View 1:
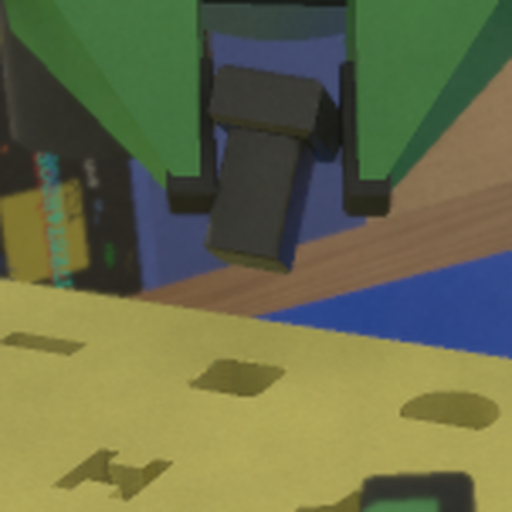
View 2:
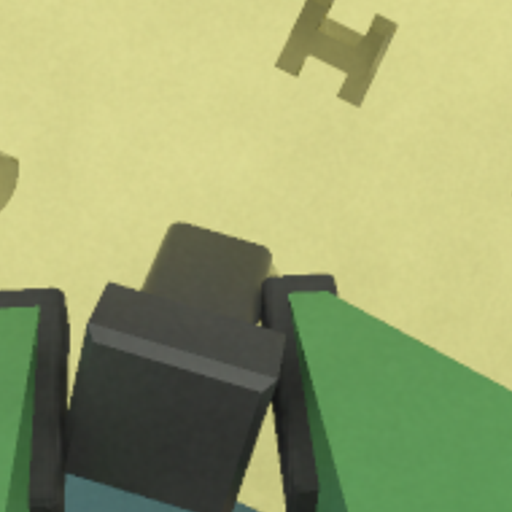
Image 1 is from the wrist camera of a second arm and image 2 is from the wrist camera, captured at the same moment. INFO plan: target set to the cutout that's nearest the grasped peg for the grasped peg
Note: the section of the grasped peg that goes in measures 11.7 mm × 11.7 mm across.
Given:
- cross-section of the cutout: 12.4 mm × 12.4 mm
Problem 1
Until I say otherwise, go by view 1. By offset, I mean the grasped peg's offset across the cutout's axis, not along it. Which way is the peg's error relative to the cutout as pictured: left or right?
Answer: Right
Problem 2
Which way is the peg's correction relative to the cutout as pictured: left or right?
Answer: Left
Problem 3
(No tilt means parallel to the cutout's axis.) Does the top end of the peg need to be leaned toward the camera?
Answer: Yes
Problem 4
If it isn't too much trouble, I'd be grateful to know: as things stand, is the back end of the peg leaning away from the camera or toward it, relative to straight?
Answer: Away
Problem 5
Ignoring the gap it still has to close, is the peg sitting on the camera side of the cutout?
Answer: Yes
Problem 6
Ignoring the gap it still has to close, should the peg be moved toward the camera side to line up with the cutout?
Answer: No
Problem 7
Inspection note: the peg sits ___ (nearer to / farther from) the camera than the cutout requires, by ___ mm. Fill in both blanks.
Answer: Nearer to, 1.9 mm
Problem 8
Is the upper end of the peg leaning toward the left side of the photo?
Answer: No
